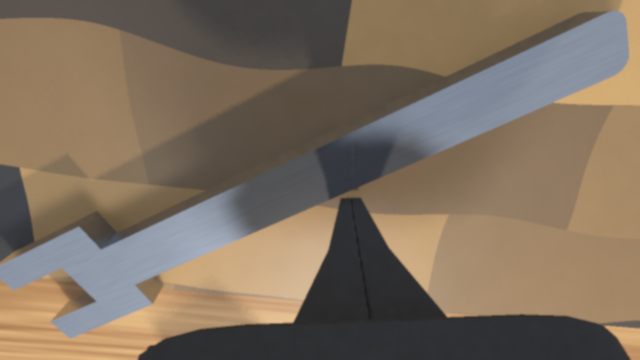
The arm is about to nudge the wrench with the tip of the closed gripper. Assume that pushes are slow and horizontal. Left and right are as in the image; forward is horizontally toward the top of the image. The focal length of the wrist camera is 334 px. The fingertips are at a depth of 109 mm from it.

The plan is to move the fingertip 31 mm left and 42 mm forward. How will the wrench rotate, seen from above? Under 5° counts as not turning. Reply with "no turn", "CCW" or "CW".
CCW

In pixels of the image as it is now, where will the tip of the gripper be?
(241, 69)

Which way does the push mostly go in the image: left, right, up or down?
up
